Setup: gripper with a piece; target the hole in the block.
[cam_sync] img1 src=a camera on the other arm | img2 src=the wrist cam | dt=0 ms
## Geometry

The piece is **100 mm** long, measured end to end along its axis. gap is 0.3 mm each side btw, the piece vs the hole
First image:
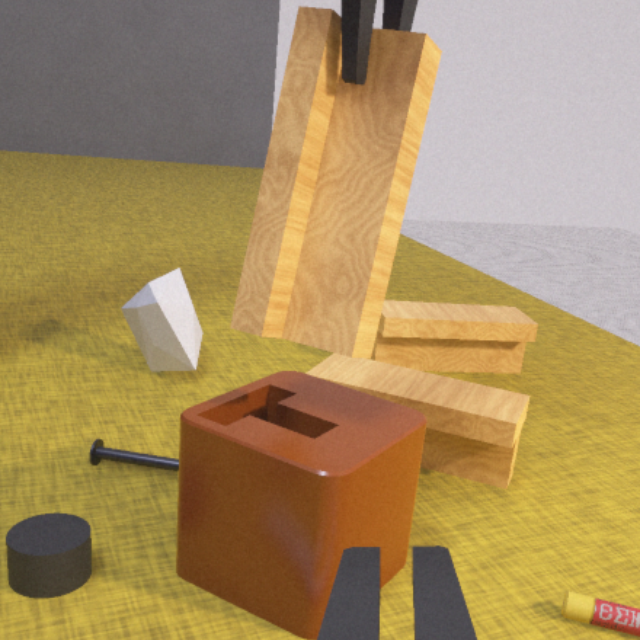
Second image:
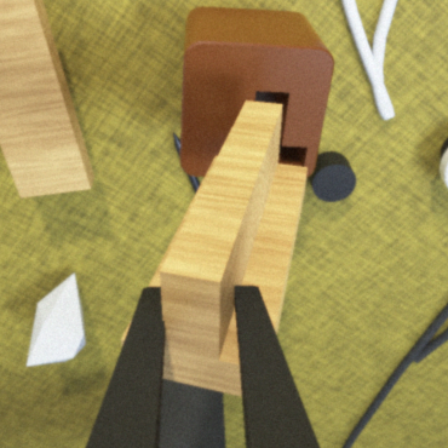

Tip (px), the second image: (261,146)
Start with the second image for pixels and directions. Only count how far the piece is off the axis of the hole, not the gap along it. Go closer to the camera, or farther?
Farther.
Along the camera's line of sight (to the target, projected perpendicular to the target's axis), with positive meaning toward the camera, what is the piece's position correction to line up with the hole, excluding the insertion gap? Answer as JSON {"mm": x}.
{"mm": -8}
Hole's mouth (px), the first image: (279,414)
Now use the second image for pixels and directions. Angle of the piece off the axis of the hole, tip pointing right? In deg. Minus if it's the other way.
15
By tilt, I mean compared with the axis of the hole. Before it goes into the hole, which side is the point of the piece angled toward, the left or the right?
It's angled toward the right.
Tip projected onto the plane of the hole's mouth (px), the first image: (304,414)
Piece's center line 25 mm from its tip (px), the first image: (327,269)
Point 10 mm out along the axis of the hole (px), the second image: (270,142)
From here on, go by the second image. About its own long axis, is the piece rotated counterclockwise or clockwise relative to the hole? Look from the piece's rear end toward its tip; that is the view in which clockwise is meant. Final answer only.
Counterclockwise
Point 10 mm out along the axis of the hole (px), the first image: (281,387)
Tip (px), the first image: (310,344)
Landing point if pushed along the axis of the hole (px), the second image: (255,119)
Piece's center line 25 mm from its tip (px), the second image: (249,178)
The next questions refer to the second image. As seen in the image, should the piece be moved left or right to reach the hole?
Right
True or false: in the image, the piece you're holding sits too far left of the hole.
True
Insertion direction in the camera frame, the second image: [-0.02, -0.52, 0.86]
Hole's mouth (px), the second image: (267,131)
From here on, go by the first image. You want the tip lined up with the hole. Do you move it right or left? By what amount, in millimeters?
8 mm left
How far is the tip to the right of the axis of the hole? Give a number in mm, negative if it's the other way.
8
